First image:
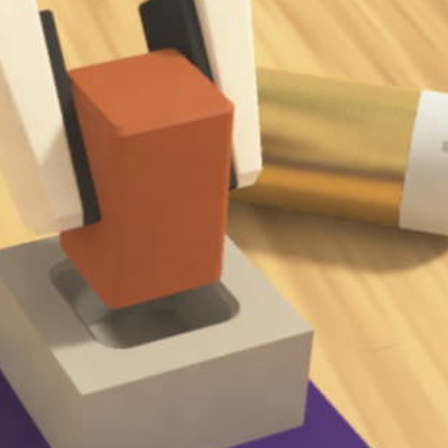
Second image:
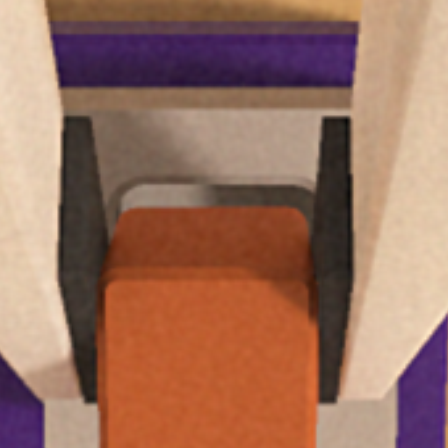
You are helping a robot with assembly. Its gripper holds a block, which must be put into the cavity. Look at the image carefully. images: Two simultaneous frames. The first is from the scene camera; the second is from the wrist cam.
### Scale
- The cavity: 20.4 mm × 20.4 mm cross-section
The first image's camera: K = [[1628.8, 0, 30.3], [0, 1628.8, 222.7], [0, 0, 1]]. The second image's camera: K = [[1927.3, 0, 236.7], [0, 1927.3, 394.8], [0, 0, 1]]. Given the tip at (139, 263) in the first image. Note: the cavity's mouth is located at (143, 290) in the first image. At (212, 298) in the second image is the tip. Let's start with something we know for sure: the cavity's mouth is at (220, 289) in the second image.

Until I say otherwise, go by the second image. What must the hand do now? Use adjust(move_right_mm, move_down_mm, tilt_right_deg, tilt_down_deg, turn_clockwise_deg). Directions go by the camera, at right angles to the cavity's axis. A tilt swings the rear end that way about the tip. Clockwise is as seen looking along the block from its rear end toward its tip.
adjust(0.7, 0.2, 0, 0, 0)
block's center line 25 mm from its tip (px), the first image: (145, 110)
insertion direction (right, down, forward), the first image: [0.00, 0.83, 0.56]
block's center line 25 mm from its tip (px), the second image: (208, 366)
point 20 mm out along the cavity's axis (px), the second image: (218, 338)
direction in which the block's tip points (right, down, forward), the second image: [0.00, -0.28, 0.96]
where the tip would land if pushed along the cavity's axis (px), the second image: (212, 287)
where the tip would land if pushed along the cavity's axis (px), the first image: (138, 290)
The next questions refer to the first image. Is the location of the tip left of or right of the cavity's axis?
left
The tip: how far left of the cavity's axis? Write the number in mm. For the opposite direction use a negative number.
0.7
